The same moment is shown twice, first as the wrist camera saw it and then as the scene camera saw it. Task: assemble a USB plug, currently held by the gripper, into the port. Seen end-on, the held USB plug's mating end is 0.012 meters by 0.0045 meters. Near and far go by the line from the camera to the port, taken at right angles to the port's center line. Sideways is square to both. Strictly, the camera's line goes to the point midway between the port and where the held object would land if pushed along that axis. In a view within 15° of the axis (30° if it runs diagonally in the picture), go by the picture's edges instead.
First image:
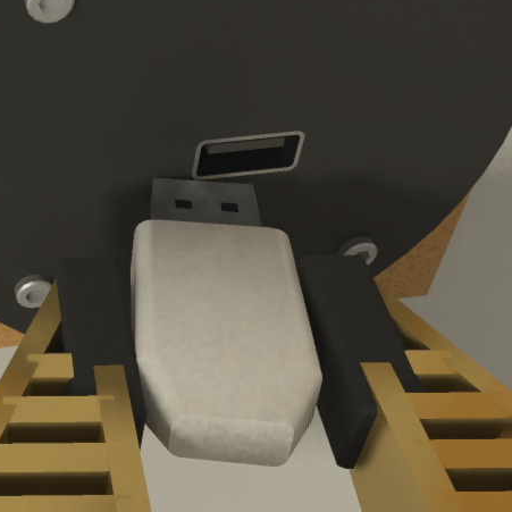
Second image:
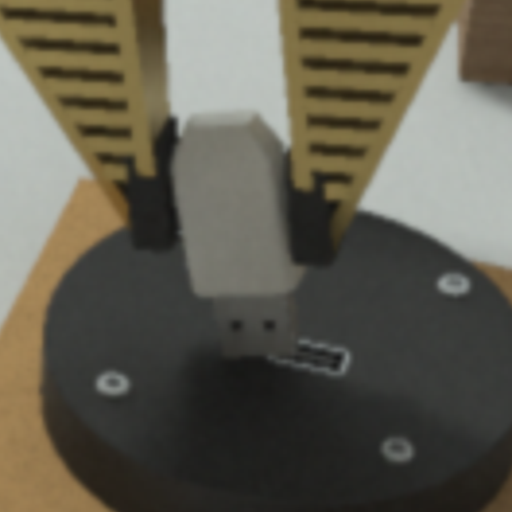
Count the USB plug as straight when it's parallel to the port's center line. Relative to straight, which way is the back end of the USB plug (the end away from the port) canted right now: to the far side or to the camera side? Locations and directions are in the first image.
Camera side
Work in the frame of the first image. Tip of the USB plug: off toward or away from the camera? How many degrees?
Away, 15°
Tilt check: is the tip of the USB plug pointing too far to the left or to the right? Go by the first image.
right
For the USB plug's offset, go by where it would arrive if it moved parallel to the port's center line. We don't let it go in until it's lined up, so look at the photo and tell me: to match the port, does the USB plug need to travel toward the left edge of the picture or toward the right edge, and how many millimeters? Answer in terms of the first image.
Toward the right edge, 7.3 mm
